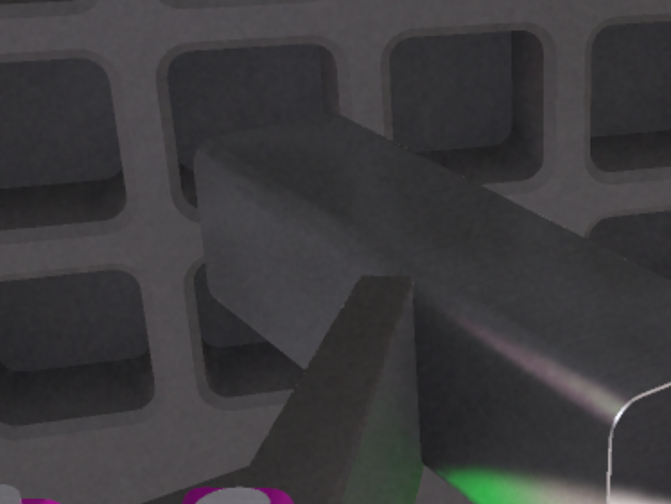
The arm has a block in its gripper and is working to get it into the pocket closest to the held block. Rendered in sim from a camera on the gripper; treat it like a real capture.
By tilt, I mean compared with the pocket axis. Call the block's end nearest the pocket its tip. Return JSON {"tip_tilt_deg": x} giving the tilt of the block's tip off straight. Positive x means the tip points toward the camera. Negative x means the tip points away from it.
{"tip_tilt_deg": 6.4}

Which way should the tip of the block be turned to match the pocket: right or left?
Right

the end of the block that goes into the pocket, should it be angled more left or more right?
right

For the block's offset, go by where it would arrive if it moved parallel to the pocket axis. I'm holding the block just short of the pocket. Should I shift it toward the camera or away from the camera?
I should shift it toward the camera.

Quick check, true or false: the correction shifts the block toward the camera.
True
